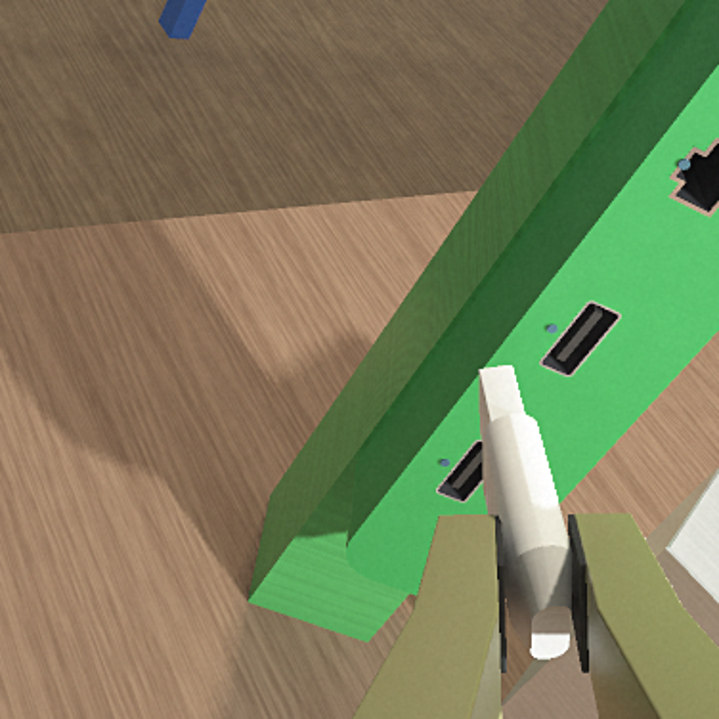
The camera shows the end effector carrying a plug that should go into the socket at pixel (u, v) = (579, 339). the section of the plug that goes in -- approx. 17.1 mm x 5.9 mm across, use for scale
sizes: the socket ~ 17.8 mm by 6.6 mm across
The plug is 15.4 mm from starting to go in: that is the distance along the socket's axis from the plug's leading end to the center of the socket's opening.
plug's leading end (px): (495,398)
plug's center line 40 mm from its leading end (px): (549,628)
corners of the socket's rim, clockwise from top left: (590,301), (620,315), (569,375), (540,363)
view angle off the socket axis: 44°
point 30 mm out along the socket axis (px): (599,470)
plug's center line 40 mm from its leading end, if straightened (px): (503,617)
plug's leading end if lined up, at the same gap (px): (589,401)
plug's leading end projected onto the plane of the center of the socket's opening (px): (493,336)
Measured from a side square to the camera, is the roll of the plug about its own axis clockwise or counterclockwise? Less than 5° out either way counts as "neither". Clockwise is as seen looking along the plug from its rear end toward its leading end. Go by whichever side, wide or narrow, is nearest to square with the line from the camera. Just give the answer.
clockwise
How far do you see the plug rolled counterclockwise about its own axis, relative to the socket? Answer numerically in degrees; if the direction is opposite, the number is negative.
31
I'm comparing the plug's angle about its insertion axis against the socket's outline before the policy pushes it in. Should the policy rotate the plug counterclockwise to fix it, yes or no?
No.
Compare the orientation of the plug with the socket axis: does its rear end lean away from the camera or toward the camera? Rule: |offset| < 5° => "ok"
away
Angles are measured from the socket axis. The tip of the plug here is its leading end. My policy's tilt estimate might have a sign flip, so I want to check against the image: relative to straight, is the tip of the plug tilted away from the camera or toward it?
The tip is tilted toward the camera.
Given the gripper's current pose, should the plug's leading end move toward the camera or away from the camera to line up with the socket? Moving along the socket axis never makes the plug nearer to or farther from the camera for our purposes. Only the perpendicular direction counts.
away
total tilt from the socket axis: 11°
